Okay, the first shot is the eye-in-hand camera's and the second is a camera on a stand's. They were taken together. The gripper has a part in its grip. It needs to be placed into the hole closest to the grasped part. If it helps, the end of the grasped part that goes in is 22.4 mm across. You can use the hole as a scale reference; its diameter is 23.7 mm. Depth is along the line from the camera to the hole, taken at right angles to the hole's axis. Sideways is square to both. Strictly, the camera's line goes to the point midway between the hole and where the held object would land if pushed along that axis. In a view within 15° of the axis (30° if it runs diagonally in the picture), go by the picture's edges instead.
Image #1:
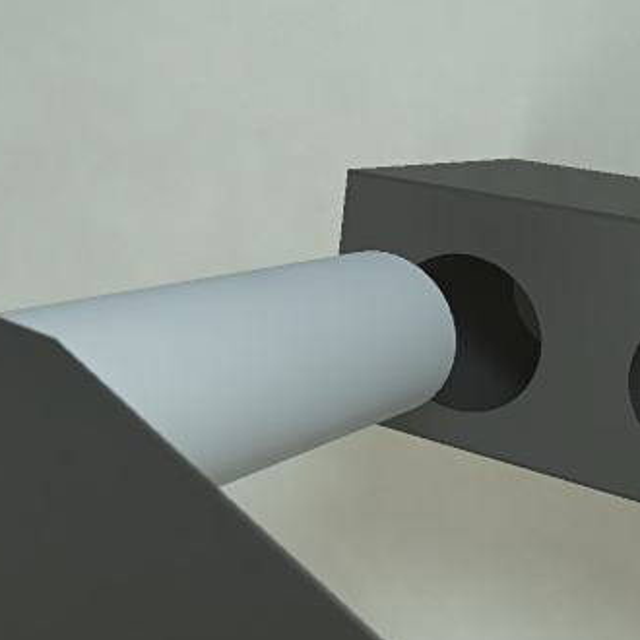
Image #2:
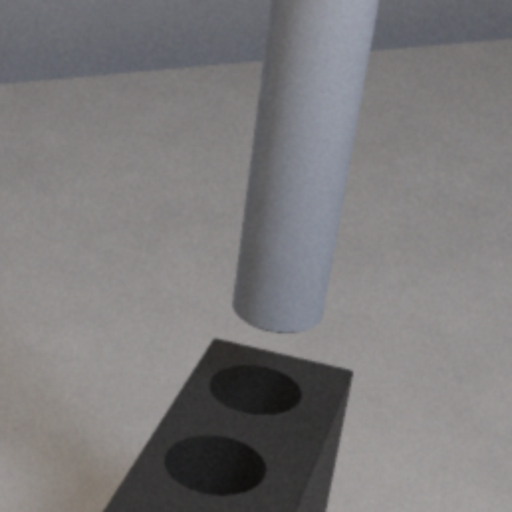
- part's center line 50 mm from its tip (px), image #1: (191, 383)
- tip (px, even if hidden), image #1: (379, 330)
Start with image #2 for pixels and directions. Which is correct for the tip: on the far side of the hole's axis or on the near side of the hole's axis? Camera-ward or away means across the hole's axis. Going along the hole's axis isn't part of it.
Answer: far side
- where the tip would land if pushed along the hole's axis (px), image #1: (437, 314)
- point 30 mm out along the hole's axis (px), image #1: (376, 360)
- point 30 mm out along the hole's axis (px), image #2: (270, 283)
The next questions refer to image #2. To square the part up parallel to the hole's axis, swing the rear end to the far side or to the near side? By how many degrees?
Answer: 0°
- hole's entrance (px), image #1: (461, 332)
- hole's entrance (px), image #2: (255, 389)
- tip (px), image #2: (277, 312)
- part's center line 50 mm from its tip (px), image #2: (307, 114)
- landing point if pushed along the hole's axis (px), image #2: (266, 383)
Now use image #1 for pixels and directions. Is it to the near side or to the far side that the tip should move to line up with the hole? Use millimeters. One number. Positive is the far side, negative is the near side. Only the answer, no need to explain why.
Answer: -2.6
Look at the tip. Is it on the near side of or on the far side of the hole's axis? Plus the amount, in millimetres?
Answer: far side, 2.6 mm
